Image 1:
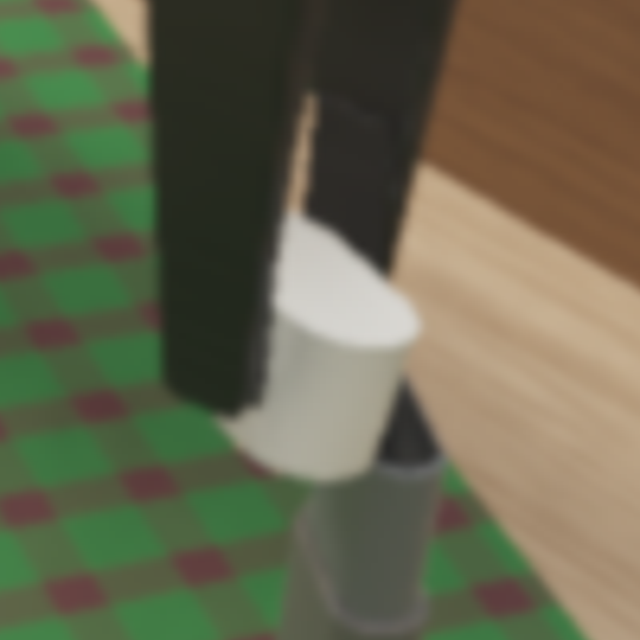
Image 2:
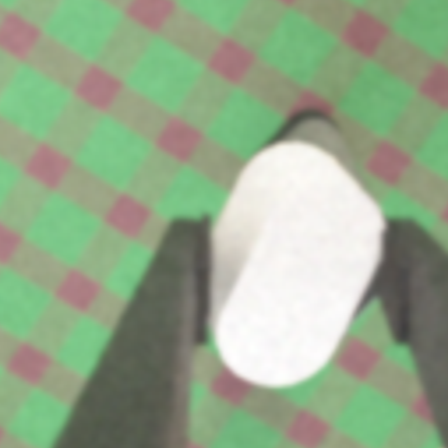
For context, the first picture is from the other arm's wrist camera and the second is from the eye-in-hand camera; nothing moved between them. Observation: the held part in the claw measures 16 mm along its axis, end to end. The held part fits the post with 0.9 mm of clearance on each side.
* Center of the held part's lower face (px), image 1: [265, 405]
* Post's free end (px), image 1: [388, 415]
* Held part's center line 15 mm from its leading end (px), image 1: [306, 281]
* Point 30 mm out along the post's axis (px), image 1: [432, 171]
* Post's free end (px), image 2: [334, 300]
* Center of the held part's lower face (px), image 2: [270, 236]
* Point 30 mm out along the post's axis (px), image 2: [364, 396]
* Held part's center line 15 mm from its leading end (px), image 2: [299, 282]
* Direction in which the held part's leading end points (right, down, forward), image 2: [-0.21, -0.26, 0.94]
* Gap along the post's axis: 1.7 mm
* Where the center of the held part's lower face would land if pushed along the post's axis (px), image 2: [269, 232]
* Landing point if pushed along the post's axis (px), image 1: [263, 418]
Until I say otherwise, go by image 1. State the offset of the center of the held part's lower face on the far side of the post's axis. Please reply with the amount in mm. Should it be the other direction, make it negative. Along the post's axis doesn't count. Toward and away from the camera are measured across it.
-4.1
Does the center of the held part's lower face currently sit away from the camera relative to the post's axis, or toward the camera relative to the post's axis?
Toward
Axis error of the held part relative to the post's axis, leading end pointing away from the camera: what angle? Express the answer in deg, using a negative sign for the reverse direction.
-7.9
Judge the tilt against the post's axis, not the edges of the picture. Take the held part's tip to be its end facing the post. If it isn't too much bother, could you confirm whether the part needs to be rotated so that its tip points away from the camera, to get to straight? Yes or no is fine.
Yes
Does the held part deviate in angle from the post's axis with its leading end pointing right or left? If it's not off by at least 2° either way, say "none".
Left
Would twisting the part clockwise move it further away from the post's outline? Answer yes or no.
No
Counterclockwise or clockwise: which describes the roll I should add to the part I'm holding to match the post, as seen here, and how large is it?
Clockwise, 17.7°.
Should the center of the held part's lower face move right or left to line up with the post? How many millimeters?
Right, 12.8 mm
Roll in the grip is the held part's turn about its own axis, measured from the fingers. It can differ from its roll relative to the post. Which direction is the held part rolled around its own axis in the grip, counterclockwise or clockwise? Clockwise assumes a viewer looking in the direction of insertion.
Clockwise
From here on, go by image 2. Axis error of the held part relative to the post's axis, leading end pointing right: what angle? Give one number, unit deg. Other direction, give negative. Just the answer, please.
-9.3
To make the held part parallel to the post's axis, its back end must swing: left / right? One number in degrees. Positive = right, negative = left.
-9.3
